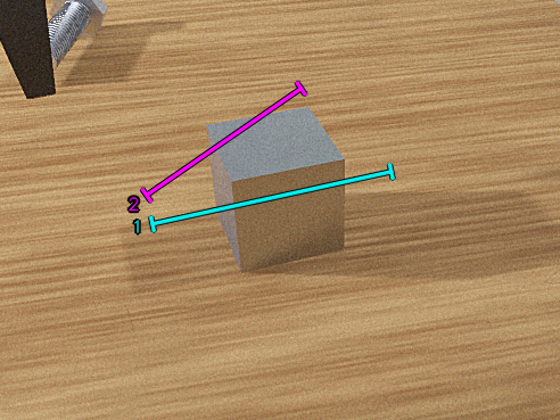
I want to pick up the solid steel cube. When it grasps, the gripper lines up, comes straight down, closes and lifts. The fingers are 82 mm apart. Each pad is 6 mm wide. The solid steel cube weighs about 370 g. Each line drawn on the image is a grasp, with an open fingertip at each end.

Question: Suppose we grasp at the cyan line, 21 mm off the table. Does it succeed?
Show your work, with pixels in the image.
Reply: Open fingertips: (152, 223) and (391, 171)
Way in: clear.
The fingers overlap it by 16 mm from their tips.
Width at the pads: 36 mm
Once gripped, the pads press on it head-on.
Weight: about 370 g
Center of mass: (275, 187), 9 mm horizontally from the middle of where it's gripped
The pads can hold that.
Answer: Yes.
